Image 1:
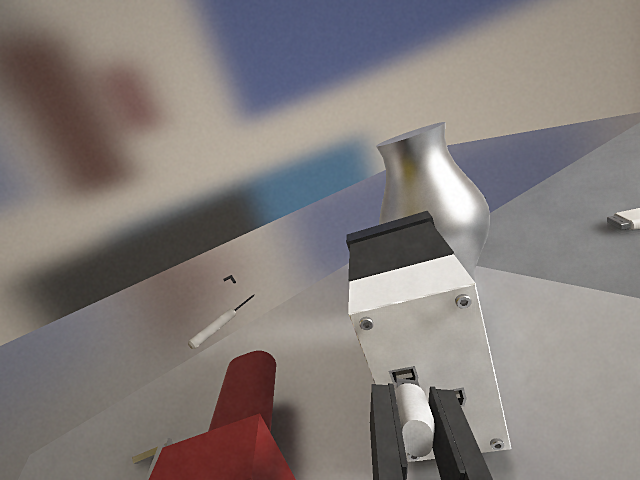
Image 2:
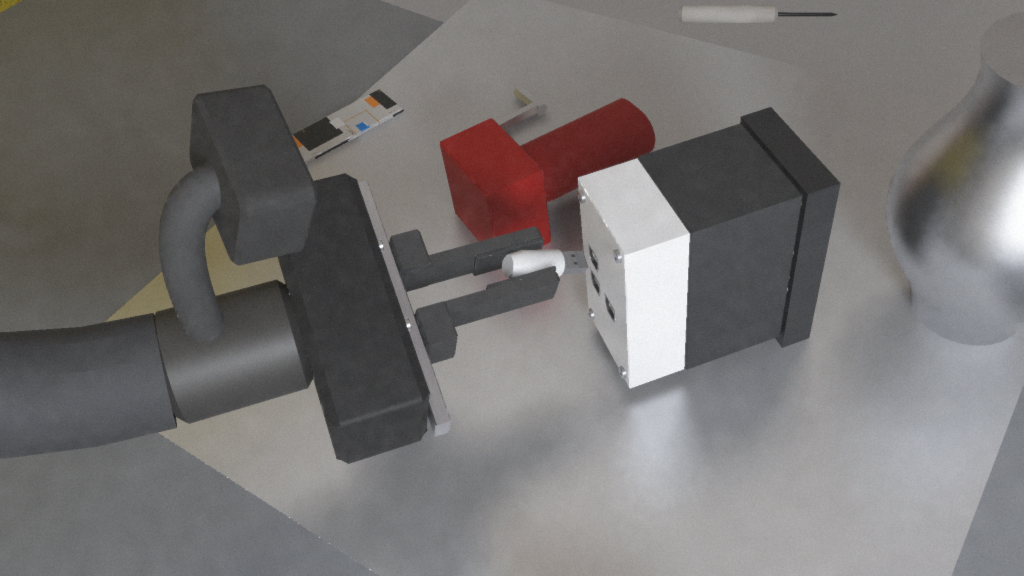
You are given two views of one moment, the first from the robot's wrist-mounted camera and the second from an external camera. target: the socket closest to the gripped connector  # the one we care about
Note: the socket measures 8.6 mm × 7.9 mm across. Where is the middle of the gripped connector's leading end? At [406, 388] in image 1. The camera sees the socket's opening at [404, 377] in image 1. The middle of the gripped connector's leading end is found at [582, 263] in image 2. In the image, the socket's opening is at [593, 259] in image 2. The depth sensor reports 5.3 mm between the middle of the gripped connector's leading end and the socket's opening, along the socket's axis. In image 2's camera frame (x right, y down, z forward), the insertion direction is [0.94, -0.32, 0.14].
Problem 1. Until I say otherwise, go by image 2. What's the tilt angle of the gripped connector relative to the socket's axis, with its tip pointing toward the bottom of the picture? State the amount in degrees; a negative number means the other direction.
14

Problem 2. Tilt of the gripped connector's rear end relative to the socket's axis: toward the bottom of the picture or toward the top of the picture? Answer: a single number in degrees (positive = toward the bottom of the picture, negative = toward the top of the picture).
-14

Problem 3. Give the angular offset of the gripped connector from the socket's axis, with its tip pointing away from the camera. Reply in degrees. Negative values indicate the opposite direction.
21

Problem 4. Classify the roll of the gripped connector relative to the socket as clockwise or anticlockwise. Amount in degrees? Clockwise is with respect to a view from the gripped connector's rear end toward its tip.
19° clockwise
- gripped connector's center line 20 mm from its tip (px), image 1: [411, 412]
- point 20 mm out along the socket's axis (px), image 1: [413, 422]
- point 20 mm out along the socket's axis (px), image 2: [549, 274]
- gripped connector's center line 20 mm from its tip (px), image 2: [540, 264]
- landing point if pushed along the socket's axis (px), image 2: [593, 259]
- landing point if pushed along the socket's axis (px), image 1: [404, 378]
